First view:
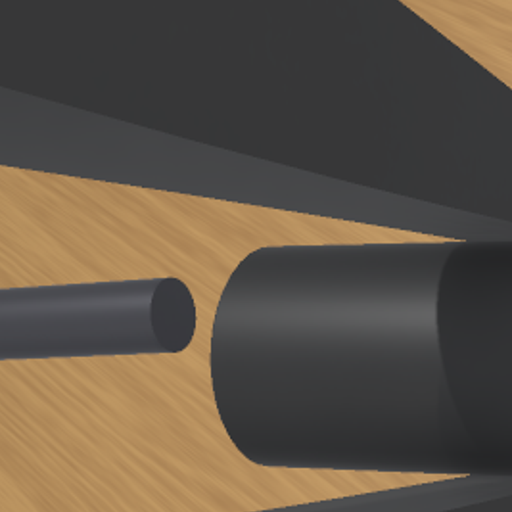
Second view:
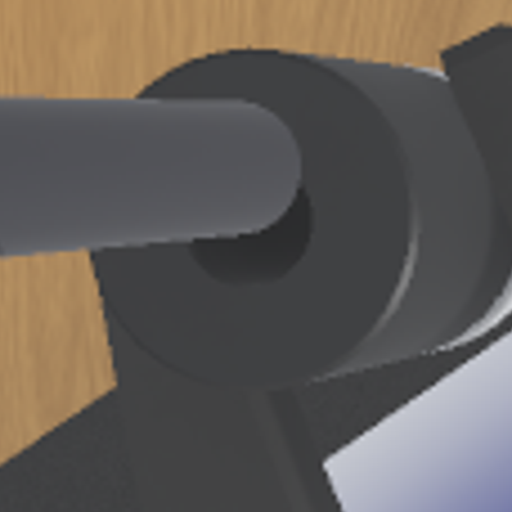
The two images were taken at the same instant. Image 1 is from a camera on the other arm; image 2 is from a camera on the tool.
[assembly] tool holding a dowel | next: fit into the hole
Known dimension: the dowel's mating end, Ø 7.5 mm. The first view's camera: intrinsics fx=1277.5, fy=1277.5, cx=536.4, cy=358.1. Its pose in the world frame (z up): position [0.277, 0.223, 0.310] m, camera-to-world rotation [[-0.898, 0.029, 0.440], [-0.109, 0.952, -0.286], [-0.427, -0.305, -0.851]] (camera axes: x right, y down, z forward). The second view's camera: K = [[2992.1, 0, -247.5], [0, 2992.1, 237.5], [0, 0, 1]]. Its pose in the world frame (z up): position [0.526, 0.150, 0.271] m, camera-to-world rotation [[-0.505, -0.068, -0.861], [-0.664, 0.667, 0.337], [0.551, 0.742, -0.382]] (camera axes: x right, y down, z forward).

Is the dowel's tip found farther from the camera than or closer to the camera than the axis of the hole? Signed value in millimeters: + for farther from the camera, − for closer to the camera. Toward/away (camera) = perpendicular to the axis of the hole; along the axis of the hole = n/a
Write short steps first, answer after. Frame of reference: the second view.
The second view: tip at (236, 168), hole at (246, 220)
The first view: tip at (173, 314), hole at (270, 356)
Let g be the gap along the axis, d the offset away from the second view's camera, and s the offset downward in the second view
s ≈ -3.1 mm
In the second view it looks 0.4 mm out along the axis: 0.28 g + 0.96 d + 0.03 s = 0.4
In the first view it looks 9.5 mm out along the axis: 0.86 g - 0.2 d + 0.48 s = 9.5
Solving: g = 12.1 mm, d = -3.0 mm
Answer: -3.0
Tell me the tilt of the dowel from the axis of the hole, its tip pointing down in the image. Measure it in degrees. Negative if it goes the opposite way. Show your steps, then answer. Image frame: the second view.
Tip at (236, 168)
30 mm back along its center line: (30, 176)
If it were straight, that would be at (55, 169)
The difference has a component of 6.0 px down in the image
At about 20.92 px/mm, that's 6.0 / 20.92 = 0.3 mm
Its back end leans asin(0.3 / 30) = 1° that way, so its tip points up in the image
Answer: -1
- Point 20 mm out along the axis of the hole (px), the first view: (97, 354)
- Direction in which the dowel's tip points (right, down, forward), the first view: [0.94, -0.03, -0.34]
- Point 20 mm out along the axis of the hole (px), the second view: (142, 227)
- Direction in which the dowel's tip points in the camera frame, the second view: [0.47, -0.03, 0.88]
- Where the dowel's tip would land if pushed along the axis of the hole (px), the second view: (294, 167)
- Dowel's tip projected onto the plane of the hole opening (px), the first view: (280, 314)
